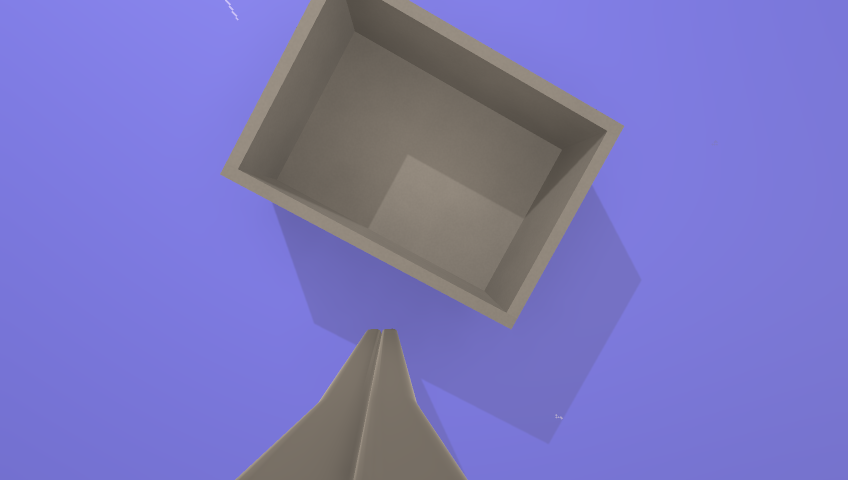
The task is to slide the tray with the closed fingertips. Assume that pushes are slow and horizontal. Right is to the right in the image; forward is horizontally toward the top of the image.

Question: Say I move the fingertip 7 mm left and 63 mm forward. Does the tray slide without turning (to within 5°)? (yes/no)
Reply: no
